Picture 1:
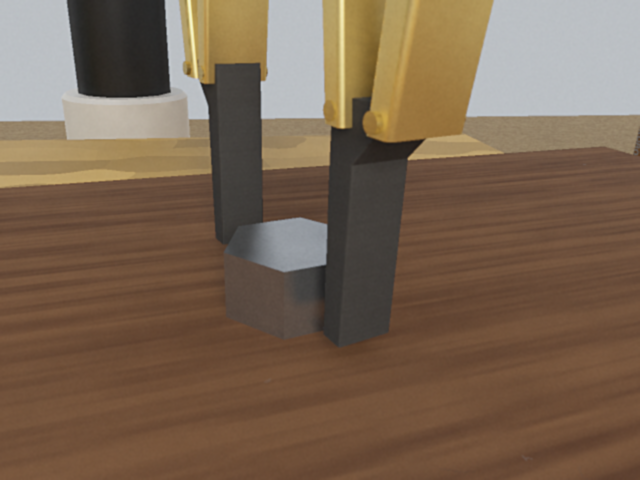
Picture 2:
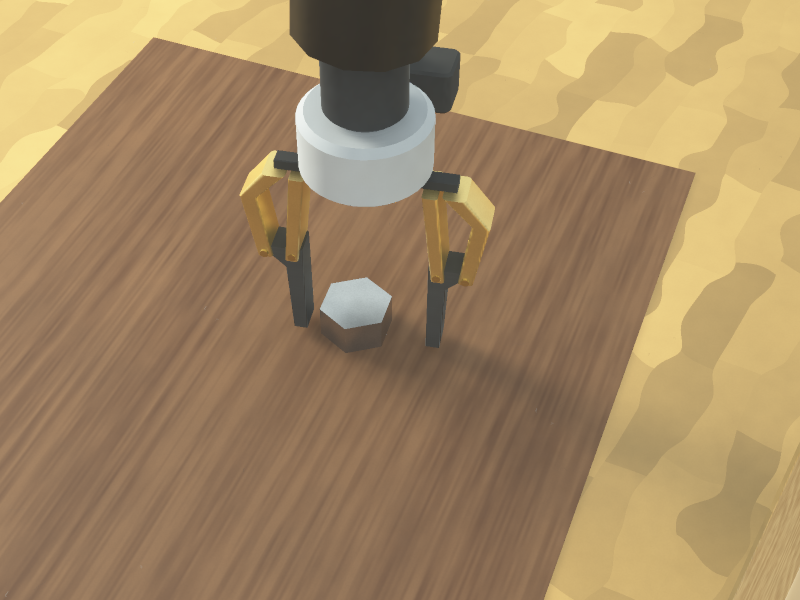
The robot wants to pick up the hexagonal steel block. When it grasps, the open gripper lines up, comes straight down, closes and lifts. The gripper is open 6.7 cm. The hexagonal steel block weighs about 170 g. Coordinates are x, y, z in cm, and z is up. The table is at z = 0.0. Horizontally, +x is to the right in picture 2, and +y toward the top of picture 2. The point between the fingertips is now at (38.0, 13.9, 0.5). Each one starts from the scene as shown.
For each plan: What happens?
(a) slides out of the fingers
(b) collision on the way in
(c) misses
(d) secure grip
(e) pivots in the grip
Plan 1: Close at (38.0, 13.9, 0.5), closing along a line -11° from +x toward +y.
d
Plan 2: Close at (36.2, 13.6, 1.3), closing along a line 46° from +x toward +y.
d
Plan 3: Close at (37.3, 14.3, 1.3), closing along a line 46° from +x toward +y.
d
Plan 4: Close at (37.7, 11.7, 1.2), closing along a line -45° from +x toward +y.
b
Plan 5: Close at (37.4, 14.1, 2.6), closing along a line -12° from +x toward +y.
c
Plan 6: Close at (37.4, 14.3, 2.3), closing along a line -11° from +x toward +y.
c
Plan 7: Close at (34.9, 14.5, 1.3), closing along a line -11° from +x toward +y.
b
